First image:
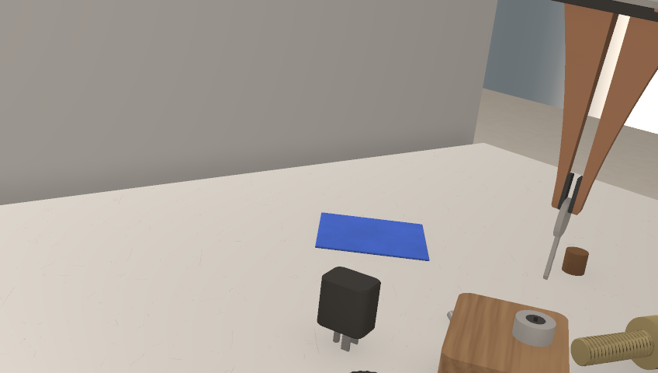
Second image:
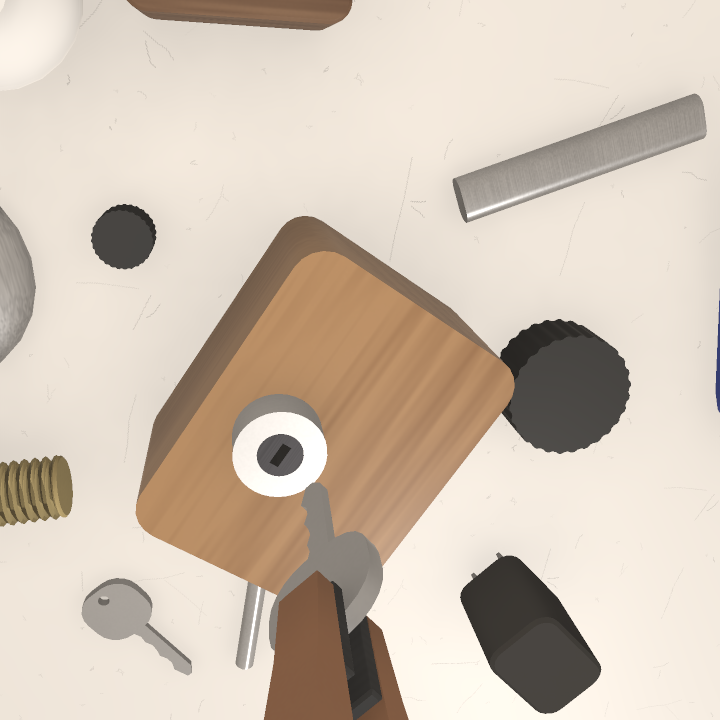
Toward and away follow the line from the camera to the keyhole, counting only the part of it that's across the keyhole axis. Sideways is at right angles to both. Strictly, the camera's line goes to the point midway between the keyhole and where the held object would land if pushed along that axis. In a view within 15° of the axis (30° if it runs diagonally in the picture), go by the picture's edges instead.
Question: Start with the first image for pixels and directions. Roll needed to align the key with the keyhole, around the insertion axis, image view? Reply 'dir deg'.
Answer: ccw 14.0
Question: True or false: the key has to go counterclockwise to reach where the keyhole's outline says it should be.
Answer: True.
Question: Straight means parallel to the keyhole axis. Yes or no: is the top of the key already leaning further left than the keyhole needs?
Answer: no
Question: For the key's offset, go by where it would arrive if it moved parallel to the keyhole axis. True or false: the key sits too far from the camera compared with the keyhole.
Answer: False
